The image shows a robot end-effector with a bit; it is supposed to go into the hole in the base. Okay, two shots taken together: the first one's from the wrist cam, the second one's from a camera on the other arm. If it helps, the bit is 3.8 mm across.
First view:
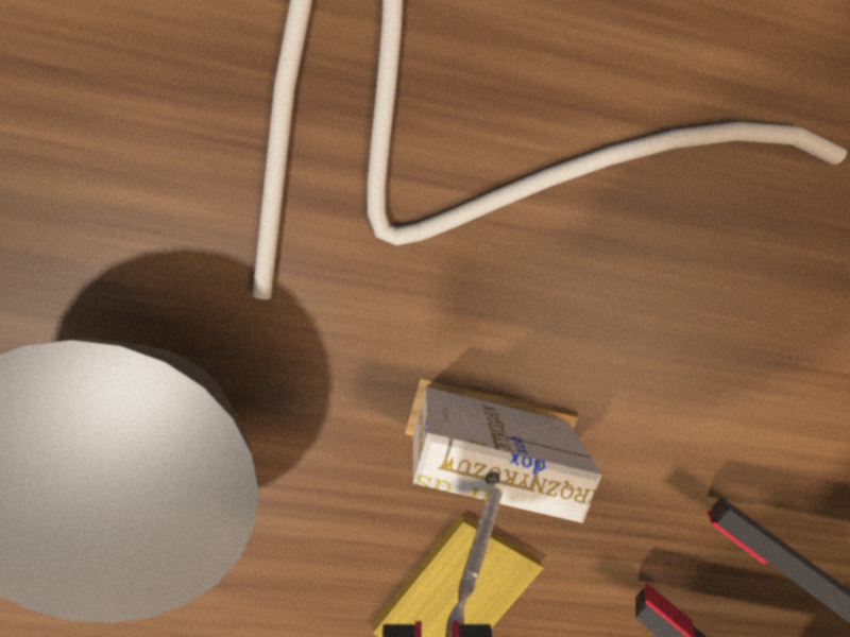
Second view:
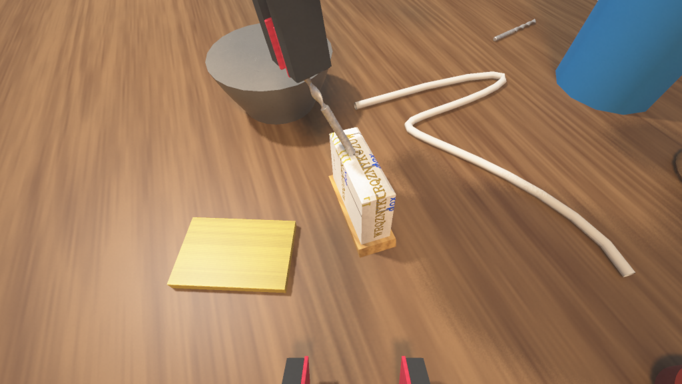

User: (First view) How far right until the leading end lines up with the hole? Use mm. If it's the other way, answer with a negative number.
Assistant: -0.1

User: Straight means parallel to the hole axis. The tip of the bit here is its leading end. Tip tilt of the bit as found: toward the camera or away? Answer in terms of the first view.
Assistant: As found, the tip is tilted 12.7° toward the camera.

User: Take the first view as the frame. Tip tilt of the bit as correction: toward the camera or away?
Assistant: As correction, the tip should be tilted 12.7° away from the camera.

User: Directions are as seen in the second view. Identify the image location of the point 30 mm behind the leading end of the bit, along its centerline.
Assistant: (320, 101)

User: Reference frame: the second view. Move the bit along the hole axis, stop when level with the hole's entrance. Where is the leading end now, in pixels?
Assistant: (352, 156)

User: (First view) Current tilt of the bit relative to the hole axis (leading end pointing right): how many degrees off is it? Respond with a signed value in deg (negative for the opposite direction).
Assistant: 24.4

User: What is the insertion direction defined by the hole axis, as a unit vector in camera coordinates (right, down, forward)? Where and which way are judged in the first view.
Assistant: [-0.01, -0.26, 0.97]

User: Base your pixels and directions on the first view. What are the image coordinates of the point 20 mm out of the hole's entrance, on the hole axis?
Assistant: (503, 521)

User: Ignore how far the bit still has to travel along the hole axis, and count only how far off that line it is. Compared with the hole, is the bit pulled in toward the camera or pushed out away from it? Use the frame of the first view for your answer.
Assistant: Pushed out

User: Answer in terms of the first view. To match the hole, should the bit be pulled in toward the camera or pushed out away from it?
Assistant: Pulled in

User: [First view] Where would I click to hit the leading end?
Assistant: (496, 491)

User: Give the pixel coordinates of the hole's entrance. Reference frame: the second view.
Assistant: (356, 152)

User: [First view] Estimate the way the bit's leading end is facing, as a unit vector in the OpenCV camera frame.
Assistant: [0.34, -0.52, 0.78]

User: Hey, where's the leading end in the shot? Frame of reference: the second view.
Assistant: (352, 153)

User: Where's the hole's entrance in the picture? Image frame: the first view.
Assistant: (492, 478)

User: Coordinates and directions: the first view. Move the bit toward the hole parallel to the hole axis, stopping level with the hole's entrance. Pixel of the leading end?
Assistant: (495, 487)

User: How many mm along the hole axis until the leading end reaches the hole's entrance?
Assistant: 1.8 mm

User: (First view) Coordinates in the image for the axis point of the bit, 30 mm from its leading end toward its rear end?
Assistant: (466, 588)

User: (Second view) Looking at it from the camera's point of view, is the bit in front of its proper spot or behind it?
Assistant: front
